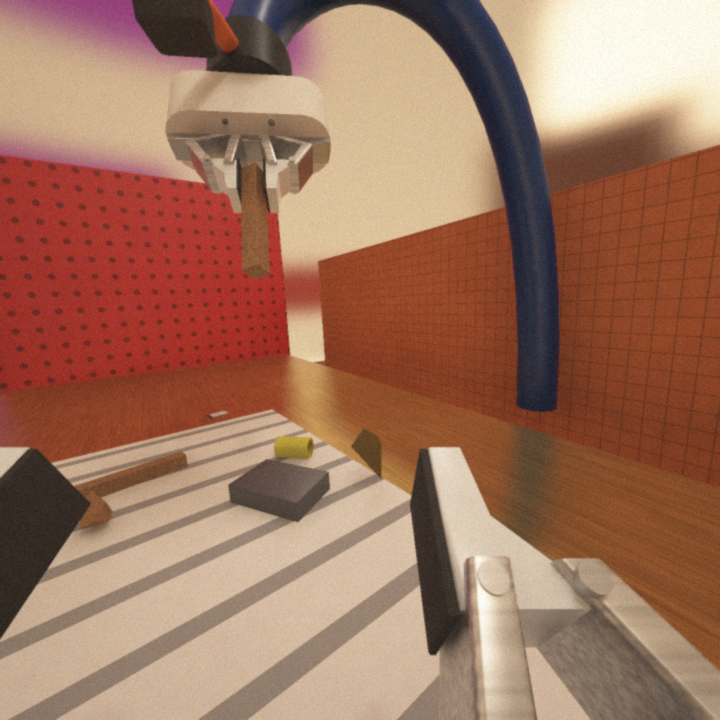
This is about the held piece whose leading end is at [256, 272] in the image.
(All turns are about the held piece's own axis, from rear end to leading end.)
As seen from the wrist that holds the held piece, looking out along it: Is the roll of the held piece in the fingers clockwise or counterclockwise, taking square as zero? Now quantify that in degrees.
28° clockwise

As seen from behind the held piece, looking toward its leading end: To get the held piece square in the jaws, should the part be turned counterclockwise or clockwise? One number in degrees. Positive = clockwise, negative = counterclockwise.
-28

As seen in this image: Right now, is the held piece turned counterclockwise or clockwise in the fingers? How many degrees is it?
28° counterclockwise
